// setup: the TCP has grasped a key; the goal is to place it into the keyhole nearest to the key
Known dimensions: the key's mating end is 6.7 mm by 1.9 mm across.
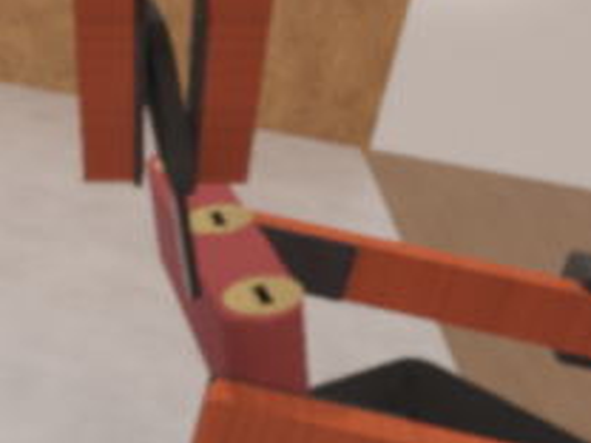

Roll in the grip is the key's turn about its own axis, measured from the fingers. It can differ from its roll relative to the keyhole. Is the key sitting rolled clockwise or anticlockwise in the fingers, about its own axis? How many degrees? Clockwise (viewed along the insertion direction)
Can't tell exactly from this view: probably between 19° clockwise and 13° anticlockwise. A closer look or another angle would help.
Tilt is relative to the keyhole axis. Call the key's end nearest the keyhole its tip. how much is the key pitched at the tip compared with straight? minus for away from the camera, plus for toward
-3°
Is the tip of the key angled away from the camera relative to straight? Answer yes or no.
yes
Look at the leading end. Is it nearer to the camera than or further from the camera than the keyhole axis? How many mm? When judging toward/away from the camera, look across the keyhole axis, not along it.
nearer, 2.3 mm
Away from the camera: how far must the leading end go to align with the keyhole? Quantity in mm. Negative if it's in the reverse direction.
2.3
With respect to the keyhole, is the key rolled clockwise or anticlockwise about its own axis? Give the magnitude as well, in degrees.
Can't tell exactly from this view: somewhere between 13° clockwise and 19° anticlockwise. I'd look again from closer, or from another side.
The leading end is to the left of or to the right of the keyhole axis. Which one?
left
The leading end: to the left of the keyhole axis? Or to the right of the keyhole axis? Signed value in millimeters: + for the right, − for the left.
-10.8
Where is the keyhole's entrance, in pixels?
[262, 295]
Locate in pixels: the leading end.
[194, 296]
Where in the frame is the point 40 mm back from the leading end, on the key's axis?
[156, 59]
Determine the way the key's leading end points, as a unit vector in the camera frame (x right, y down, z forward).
[0.20, 0.84, 0.51]
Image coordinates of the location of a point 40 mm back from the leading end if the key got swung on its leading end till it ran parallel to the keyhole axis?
[163, 53]
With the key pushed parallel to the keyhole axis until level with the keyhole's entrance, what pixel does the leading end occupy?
[196, 309]
